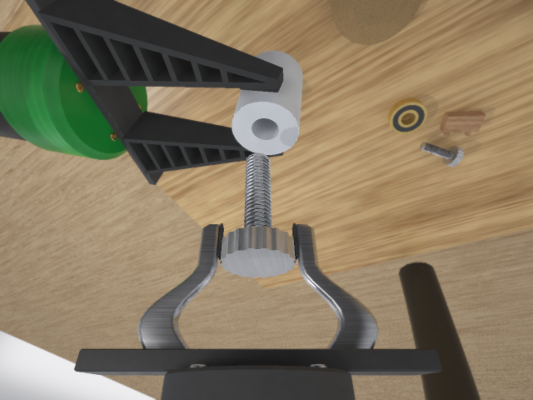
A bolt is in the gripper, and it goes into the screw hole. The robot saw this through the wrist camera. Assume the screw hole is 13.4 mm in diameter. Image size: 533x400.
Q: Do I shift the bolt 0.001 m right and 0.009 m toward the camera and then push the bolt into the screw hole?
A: Not yet. Tilt the bolt's back end 7° left, pivoting on its tip. Then make that move, and slide it straight in.
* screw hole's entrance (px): (265, 129)
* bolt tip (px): (258, 161)
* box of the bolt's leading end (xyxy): [246, 152, 269, 168]
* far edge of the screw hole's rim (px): (263, 139)
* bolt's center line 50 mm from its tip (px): (258, 256)
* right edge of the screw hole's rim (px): (278, 132)
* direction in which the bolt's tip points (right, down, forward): [0.00, -0.82, 0.57]
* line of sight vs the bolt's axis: 47°
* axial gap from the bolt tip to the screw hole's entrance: 0.013 m
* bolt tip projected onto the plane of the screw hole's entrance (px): (261, 143)
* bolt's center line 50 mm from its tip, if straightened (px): (241, 255)
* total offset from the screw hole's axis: 0.009 m
